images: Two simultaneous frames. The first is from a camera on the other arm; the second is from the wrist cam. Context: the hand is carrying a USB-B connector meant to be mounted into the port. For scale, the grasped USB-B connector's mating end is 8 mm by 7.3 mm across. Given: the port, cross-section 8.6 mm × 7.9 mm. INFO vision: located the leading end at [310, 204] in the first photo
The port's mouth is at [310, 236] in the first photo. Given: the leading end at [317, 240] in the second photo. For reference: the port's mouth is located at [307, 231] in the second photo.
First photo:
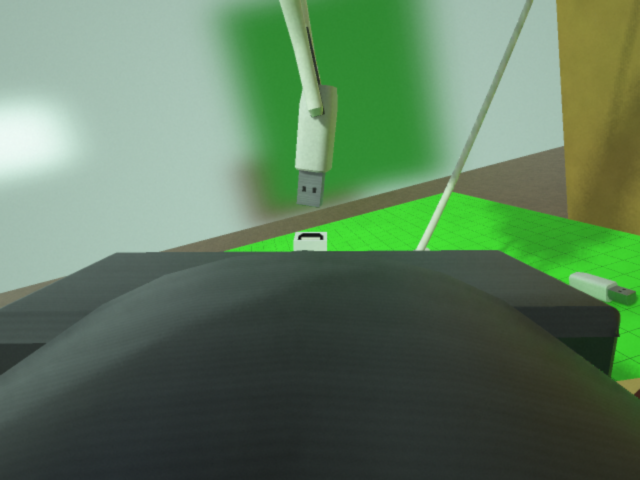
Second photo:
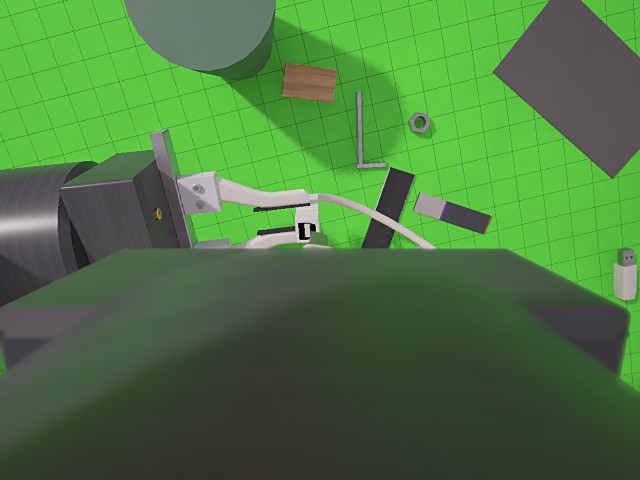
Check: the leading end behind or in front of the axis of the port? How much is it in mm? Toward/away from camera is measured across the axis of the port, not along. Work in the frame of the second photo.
0 mm

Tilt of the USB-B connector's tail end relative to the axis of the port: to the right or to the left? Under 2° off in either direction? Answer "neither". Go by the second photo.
neither

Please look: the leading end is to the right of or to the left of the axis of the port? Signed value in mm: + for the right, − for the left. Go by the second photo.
5

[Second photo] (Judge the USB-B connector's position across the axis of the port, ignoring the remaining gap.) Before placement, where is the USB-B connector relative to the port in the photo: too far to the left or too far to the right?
It's too far to the right.

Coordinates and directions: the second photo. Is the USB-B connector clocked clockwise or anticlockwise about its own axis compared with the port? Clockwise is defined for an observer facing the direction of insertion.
clockwise

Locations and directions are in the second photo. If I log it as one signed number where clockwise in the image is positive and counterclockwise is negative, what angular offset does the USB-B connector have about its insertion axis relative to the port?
14°

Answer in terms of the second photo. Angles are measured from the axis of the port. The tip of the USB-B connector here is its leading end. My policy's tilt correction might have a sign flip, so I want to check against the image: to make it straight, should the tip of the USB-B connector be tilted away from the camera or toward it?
The tip should be tilted away from the camera.

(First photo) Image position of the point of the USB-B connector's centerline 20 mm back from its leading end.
[315, 144]

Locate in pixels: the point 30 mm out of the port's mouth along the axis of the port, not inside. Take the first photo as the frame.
[309, 146]

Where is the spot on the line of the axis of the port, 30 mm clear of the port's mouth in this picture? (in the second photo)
[305, 263]

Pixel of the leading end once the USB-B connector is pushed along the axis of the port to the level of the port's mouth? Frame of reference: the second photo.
[317, 230]

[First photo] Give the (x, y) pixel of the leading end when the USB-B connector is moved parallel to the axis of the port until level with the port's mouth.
[311, 232]
